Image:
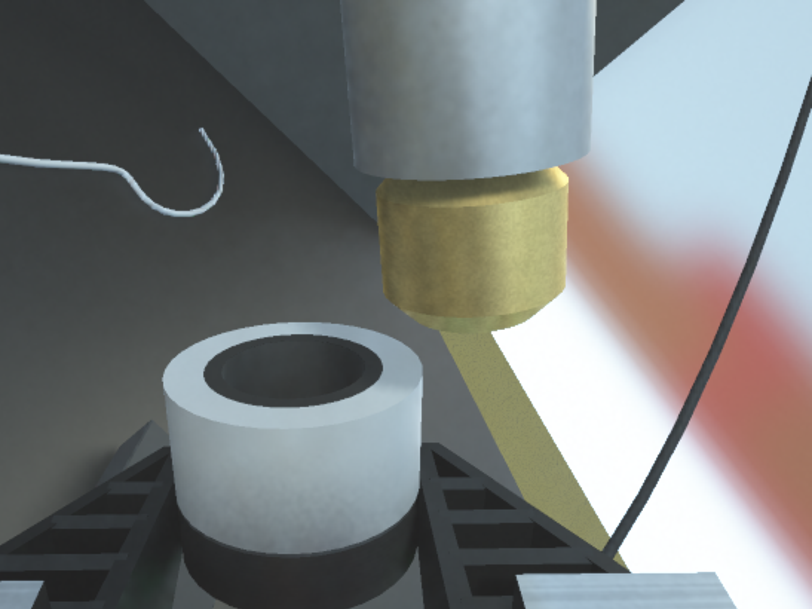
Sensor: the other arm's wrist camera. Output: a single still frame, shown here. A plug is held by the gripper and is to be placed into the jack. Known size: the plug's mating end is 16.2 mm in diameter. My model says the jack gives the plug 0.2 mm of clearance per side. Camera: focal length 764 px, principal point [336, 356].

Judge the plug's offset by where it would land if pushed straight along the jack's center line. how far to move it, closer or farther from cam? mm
farther, 13.9 mm

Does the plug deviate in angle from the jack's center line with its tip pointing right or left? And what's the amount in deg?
5° right
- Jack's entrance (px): [293, 367]
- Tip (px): [473, 309]
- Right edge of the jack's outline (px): [365, 367]
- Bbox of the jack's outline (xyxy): [221, 340, 364, 398]
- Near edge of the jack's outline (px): [286, 399]
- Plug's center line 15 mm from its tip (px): [468, 142]
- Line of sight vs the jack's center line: 66°
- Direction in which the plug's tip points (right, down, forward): [0.10, 0.91, 0.41]
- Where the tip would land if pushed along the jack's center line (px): [466, 425]
